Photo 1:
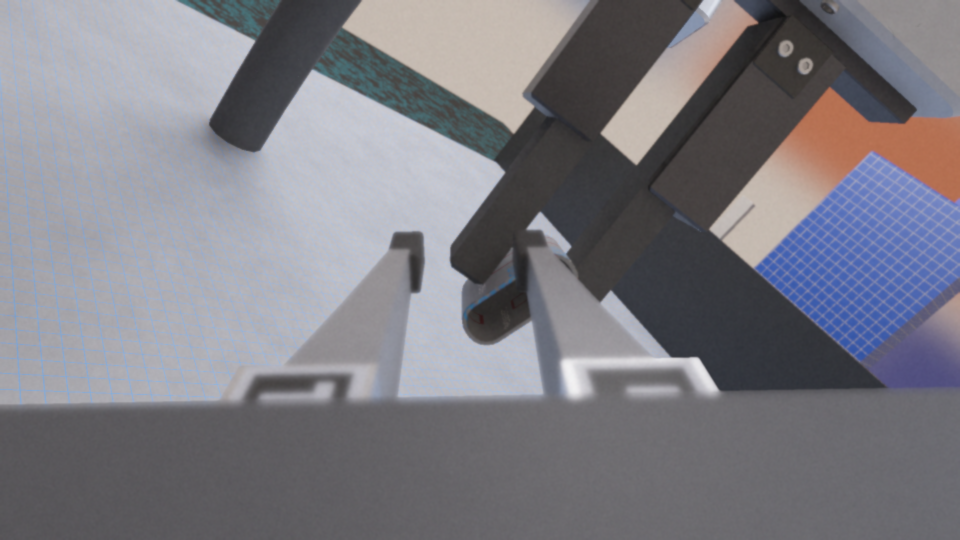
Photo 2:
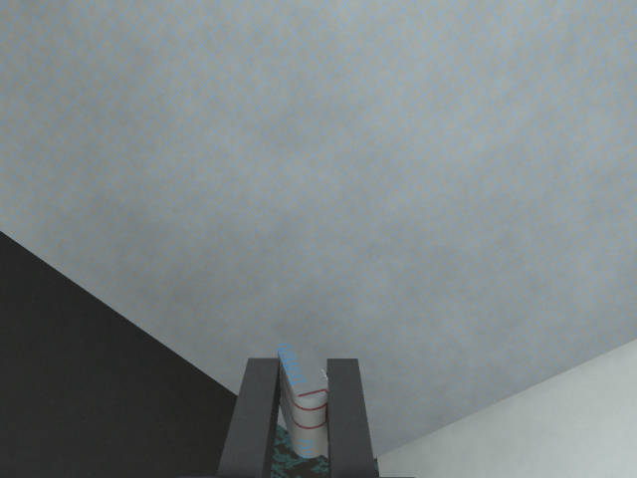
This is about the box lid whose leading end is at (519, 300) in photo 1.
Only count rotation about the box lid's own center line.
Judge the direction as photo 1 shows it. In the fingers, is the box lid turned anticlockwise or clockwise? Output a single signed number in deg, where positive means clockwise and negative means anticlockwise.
19
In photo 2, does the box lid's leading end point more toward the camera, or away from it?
Away
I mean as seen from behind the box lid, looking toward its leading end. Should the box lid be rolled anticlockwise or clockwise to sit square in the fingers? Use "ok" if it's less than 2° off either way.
Clockwise
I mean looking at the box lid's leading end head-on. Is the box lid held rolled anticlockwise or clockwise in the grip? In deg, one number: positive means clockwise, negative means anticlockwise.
19
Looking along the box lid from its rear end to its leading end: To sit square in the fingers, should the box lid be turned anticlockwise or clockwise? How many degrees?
19° clockwise
